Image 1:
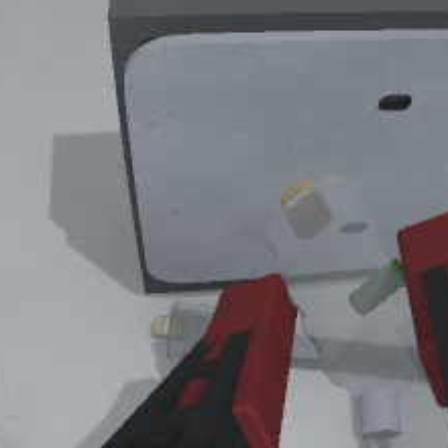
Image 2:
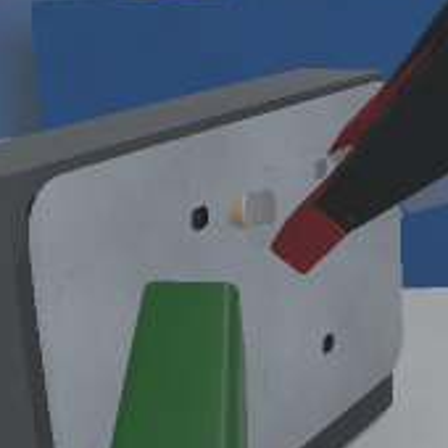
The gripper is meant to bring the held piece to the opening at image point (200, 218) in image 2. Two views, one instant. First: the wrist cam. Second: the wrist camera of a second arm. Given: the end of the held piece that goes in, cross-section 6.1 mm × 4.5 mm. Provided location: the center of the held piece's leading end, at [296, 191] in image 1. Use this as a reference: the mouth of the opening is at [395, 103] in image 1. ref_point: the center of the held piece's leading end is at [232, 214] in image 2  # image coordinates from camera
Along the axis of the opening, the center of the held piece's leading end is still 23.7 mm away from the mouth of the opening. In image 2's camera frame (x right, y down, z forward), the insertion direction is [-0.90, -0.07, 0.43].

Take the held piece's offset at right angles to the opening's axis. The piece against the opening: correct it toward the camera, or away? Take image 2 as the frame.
away
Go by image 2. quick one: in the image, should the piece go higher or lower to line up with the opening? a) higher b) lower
b
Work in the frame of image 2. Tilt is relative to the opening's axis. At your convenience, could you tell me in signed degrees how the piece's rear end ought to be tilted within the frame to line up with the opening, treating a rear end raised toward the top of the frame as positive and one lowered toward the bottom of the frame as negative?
-16°
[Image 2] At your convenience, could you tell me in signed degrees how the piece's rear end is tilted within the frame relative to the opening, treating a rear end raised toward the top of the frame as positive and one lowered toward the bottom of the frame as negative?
+16°
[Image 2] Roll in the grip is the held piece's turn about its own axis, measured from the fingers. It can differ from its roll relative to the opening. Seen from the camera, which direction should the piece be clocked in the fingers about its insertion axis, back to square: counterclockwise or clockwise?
clockwise
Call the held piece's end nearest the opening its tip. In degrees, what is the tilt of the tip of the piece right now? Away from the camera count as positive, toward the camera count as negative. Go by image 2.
-6°
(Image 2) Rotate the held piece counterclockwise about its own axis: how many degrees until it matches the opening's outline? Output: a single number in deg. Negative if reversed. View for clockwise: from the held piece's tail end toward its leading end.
-42
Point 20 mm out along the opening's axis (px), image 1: [419, 190]
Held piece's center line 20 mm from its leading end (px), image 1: [344, 283]
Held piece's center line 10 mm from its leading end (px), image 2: [281, 203]
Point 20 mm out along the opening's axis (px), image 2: [281, 226]
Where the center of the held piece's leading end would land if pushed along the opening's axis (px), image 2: [130, 205]
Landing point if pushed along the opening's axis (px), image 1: [277, 78]
